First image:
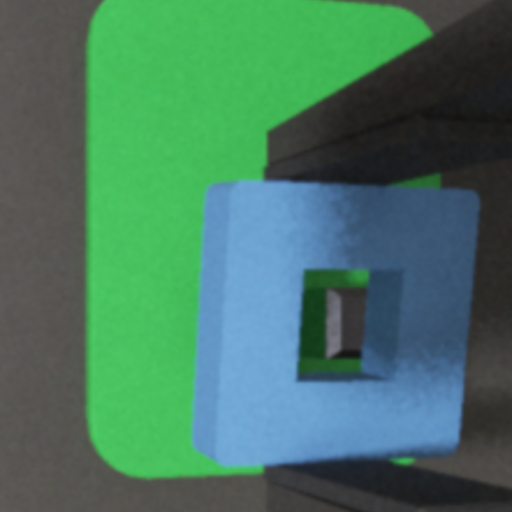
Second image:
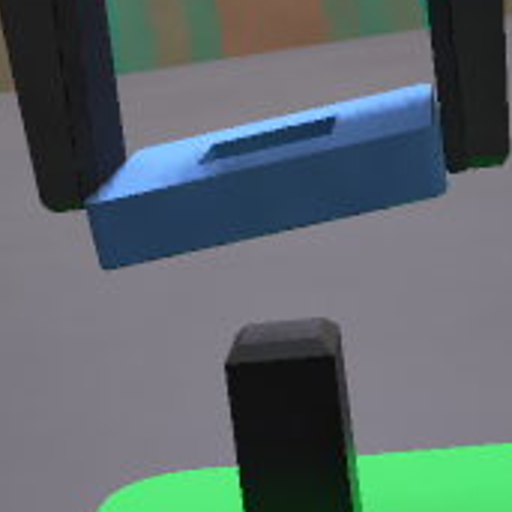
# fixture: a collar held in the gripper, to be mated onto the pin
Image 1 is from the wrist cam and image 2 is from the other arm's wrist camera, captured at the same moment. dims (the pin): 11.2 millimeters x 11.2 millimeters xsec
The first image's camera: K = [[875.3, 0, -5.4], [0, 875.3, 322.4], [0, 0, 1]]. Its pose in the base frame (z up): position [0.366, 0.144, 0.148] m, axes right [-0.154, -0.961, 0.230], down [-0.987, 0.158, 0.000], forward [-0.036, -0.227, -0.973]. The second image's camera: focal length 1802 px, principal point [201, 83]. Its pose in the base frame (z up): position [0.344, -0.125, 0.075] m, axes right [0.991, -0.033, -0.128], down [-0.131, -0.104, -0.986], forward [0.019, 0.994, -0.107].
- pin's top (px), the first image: [364, 323]
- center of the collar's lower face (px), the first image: [318, 319]
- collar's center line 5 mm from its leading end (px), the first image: [339, 324]
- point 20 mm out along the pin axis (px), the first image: [459, 323]
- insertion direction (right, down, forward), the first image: [-0.23, 0.00, 0.97]
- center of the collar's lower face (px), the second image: [285, 201]
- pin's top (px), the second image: [281, 330]
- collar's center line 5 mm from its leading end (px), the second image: [274, 158]
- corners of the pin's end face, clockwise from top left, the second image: [246, 324], [323, 317], [318, 337], [238, 344]
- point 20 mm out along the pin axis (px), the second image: [257, 141]
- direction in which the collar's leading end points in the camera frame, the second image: [0.24, 0.97, 0.09]
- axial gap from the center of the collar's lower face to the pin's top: 10.7 mm
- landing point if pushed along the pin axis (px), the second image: [296, 295]
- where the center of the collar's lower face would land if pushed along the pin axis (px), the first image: [276, 319]

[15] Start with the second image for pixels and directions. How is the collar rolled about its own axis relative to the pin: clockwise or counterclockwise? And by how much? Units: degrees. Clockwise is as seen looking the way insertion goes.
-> 0°

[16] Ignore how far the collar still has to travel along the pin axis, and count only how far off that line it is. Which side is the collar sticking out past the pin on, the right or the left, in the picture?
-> right

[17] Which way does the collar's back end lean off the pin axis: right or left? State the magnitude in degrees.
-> left, 7°

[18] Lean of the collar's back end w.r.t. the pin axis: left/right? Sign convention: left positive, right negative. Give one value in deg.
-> 7

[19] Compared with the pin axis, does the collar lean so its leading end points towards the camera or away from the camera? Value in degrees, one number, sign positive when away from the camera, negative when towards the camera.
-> -1

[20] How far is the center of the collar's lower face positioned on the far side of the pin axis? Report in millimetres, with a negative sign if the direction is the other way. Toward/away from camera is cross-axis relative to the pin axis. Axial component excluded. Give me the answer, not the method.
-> 15.0

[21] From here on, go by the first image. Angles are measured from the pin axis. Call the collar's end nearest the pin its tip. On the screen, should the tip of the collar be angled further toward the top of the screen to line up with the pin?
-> No

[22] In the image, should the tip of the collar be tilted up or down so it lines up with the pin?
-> down
